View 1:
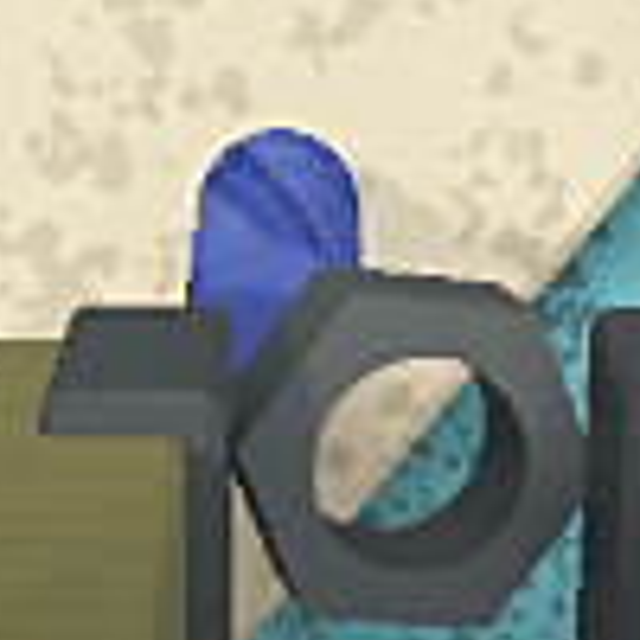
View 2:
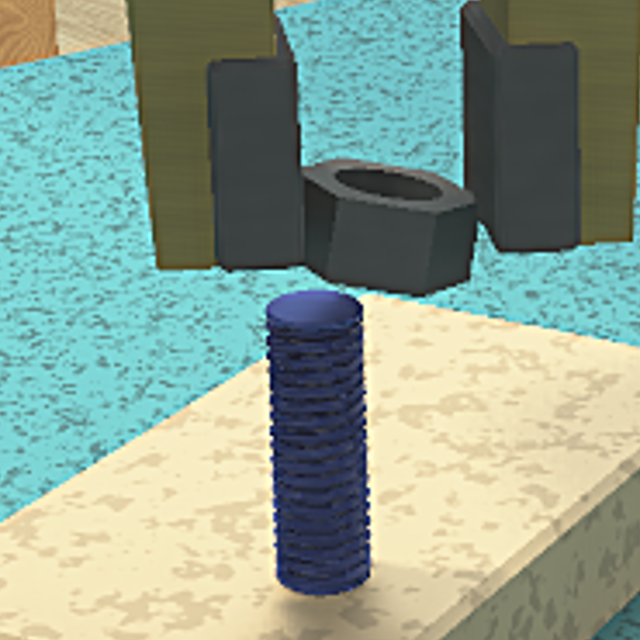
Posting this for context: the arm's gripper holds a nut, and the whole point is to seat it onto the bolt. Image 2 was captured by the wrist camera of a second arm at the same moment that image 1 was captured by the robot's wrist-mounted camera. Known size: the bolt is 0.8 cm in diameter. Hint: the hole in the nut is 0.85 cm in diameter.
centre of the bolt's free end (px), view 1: (274, 336)
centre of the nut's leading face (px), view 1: (383, 427)
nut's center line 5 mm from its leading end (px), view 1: (410, 455)
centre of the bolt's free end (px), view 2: (314, 306)
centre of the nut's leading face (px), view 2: (374, 268)
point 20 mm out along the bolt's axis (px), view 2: (305, 59)
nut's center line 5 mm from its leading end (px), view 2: (384, 206)
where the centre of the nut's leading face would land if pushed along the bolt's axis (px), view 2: (375, 315)
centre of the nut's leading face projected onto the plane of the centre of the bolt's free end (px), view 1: (381, 400)

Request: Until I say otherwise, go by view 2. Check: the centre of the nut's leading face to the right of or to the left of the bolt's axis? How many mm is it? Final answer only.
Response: right, 4.8 mm

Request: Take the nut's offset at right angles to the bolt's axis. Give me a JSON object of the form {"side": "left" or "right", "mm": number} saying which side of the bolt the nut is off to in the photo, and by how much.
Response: {"side": "right", "mm": 4.8}

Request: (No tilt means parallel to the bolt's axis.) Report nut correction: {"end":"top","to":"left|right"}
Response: {"end":"top","to":"left"}

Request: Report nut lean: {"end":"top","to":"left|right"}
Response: {"end":"top","to":"right"}

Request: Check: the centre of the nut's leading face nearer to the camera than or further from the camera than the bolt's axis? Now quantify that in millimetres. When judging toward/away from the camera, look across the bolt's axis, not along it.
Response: nearer, 2.3 mm

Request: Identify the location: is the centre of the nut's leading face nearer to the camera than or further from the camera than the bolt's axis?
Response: nearer

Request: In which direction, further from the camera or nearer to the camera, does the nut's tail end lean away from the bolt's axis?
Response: further

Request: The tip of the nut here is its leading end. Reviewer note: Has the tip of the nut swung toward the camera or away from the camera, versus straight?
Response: The tip has swung 5° toward the camera.

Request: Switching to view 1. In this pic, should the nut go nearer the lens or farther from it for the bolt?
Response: Nearer

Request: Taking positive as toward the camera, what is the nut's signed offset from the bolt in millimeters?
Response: -2.9 mm
